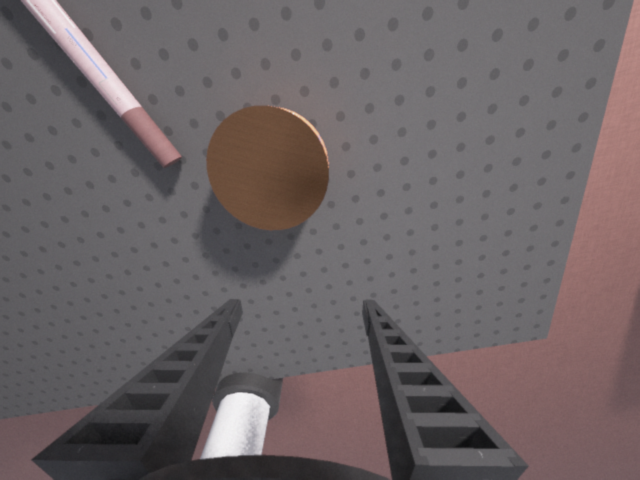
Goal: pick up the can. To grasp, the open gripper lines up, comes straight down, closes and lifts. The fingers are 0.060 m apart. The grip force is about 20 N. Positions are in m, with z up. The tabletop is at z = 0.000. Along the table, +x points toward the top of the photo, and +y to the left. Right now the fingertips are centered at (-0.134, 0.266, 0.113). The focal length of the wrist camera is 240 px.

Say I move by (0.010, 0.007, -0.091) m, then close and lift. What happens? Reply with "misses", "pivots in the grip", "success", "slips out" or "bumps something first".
bumps something first

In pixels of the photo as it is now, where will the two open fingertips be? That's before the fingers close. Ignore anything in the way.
(264, 219) and (337, 219)
